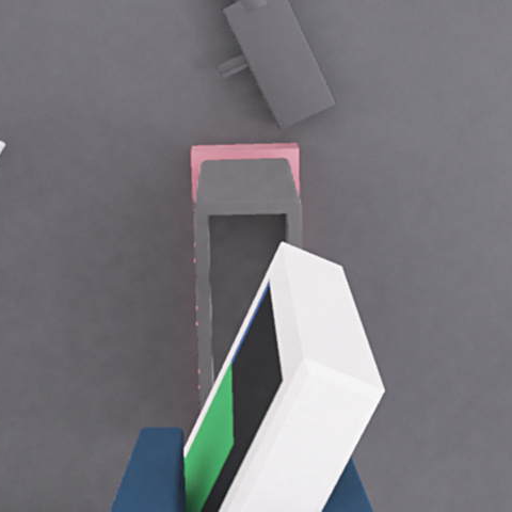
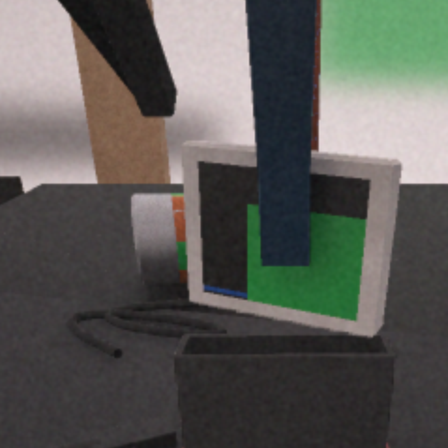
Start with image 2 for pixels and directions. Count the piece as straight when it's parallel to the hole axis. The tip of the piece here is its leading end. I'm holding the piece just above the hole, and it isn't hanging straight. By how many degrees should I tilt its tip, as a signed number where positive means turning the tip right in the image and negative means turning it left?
2.2°
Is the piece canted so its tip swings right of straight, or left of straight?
Left
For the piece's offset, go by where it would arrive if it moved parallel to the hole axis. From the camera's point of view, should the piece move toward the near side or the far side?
Toward the far side.
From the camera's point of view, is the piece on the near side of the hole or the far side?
The near side.
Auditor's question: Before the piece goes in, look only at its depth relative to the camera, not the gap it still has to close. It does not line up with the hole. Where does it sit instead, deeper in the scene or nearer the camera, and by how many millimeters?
Nearer the camera, 3 mm
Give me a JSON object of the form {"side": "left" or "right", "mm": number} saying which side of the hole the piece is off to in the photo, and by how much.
{"side": "left", "mm": 1}
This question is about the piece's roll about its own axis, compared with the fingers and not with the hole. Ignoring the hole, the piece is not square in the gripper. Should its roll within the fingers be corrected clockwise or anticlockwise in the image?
Anticlockwise
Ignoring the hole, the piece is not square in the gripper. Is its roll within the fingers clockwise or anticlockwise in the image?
Clockwise
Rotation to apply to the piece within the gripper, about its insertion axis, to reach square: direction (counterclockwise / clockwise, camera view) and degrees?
counterclockwise, 24.8°
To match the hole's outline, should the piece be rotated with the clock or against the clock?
against
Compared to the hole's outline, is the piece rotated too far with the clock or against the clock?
with
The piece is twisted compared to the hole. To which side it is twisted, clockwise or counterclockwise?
Clockwise
